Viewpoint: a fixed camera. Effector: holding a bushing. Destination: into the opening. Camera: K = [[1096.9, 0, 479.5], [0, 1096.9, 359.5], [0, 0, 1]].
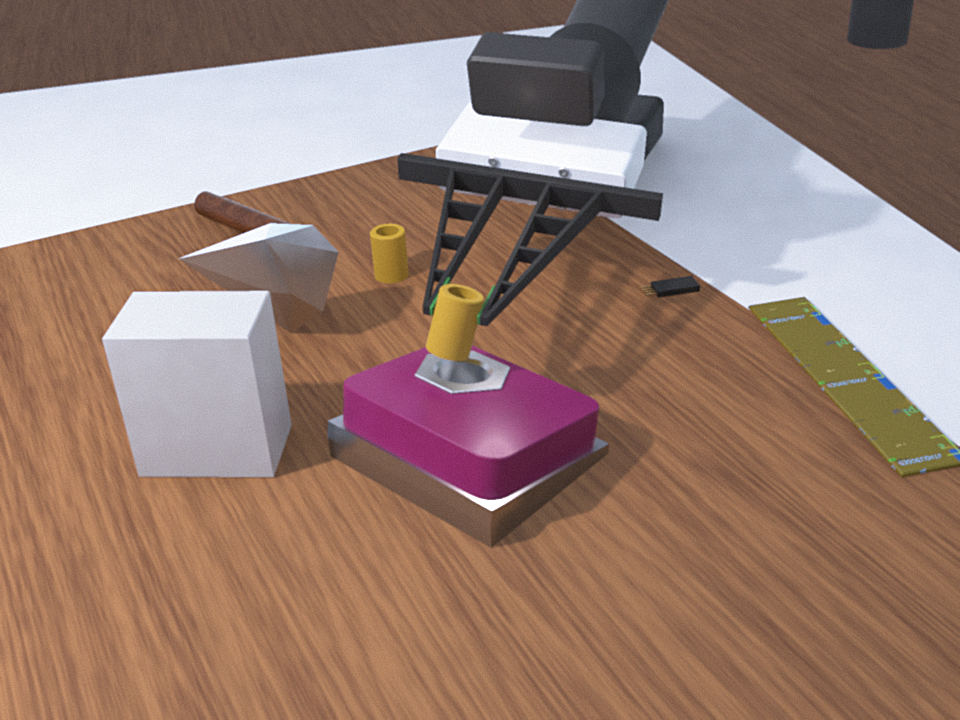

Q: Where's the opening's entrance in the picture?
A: (462,370)
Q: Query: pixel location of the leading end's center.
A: (447,350)
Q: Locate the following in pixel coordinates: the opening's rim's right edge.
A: (489,372)
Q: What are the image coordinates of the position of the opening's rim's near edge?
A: (462,381)
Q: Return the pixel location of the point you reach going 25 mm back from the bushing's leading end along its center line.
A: (461,295)
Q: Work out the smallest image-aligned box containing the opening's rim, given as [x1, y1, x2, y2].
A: [436, 358, 489, 382]
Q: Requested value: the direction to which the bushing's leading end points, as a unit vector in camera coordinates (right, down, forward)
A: [-0.24, 0.89, 0.40]
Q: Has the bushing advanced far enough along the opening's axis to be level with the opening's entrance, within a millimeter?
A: no
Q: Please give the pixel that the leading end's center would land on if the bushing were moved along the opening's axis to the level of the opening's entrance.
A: (446,367)
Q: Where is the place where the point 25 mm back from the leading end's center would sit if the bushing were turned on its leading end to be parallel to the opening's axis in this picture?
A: (451,294)
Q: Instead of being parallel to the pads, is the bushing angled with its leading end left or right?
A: left
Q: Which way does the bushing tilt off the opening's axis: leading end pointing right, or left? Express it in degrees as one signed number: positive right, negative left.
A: -10
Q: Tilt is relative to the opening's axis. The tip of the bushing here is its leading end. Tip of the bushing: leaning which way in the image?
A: Left
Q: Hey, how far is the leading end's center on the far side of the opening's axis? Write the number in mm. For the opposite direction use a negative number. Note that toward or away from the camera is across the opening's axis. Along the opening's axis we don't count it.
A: 1.3
